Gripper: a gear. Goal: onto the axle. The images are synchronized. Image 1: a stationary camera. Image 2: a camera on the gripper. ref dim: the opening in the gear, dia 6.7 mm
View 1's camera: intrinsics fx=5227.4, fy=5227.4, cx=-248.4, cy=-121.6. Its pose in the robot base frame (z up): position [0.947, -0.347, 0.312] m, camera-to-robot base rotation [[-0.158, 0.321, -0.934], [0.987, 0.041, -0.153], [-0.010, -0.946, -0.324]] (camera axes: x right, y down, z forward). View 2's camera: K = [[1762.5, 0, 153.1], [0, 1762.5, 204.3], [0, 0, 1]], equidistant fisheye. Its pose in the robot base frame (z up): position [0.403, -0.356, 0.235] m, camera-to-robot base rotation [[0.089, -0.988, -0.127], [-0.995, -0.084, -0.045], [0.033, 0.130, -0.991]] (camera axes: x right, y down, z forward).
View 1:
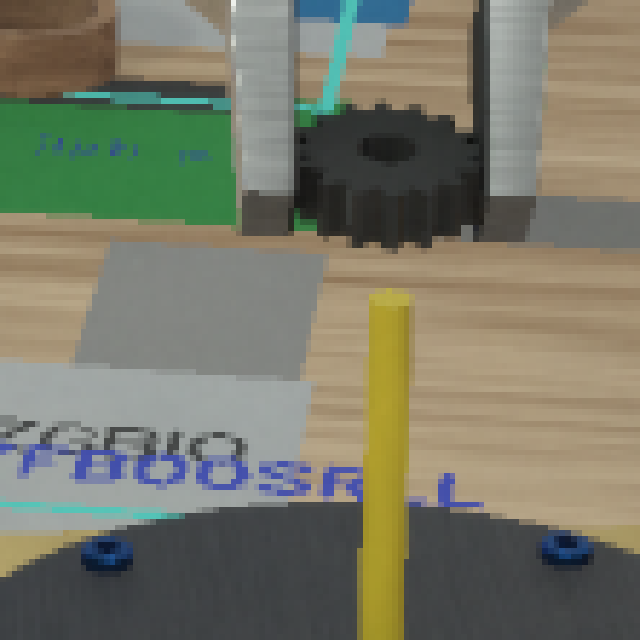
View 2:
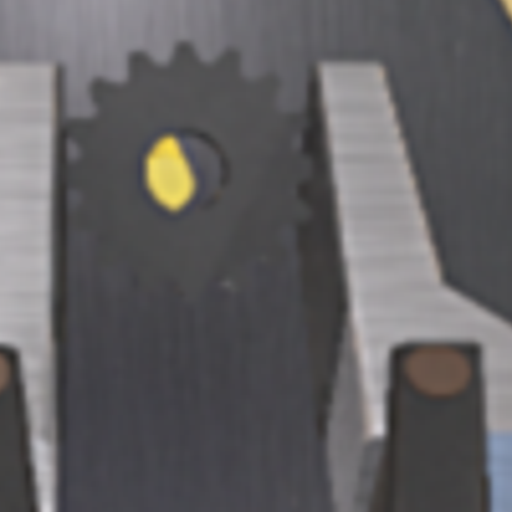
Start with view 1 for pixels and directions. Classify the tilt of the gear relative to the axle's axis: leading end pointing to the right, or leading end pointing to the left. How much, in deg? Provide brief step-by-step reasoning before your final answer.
Leading end at (385, 202)
10 mm back along its center line: (389, 127)
If it were straight, that would be at (388, 121)
The difference has a component of 1.2 px to the right
At about 8.82 px/mm, that's 1.2 / 8.82 = 0.1 mm
Its tail end leans asin(0.1 / 10) = 1° that way, so its leading end points to the left
=> left, 1°
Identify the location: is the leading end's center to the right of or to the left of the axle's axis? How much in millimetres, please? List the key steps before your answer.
Leading end at (385, 202), axle at (391, 298)
Gap along the axis ≈ 13.0 mm
Pushed straight on, it lands at (382, 306)
Its miss has a component of 8.9 px to the left
Scale that way ≈ 8.69 px/mm
Offset = 8.9 / 8.69 = 1.0 mm
=> left, 1.0 mm
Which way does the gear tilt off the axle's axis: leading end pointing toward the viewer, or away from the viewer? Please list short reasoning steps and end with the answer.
If it were straight, the gear would be seen about 68° from end-on
It's seen about 60° from end-on
Its tail end leans 68 - 60 = 8° toward the viewer, so its leading end points away from the viewer
=> away
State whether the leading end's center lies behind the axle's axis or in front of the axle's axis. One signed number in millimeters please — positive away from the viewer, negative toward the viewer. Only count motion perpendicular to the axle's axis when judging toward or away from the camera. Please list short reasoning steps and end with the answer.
Leading end at (385, 202), axle at (391, 298)
Gap along the axis ≈ 13.0 mm
Pushed straight on, it lands at (382, 306)
Its miss has a component of 8.9 px toward the viewer
Scale that way ≈ 3.44 px/mm
Offset = 8.9 / 3.44 = 2.6 mm
=> -2.6
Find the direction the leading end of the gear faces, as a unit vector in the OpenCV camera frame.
[0.01, 0.89, 0.45]
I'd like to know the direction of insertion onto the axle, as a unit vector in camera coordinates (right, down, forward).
[0.01, 0.95, 0.32]
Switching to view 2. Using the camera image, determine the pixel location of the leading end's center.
(184, 172)
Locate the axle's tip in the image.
(164, 183)
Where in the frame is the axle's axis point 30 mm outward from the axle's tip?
(180, 229)
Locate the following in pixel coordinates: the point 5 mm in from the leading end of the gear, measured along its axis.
(186, 171)
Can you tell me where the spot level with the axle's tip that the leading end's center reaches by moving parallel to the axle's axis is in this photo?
(177, 157)
